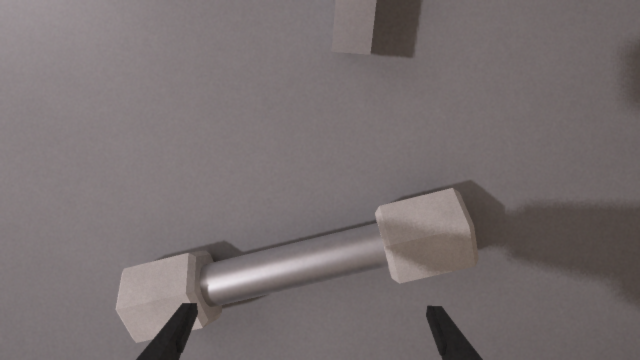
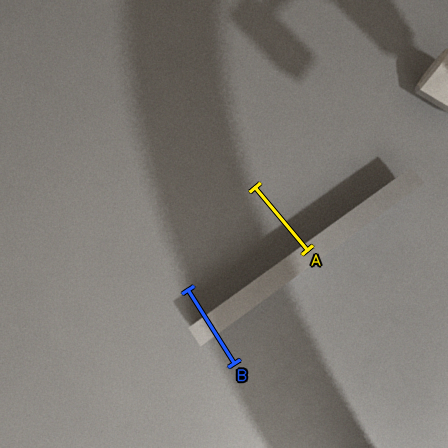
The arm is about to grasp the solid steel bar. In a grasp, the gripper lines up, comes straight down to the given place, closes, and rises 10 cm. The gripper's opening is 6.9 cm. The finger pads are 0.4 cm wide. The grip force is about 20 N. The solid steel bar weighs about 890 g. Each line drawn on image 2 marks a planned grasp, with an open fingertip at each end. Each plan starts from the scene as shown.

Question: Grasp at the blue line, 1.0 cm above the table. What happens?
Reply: It swings in the fingers, since they grip too far from its center of mass.

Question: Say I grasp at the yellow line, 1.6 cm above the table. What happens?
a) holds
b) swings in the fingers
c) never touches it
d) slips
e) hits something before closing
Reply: e
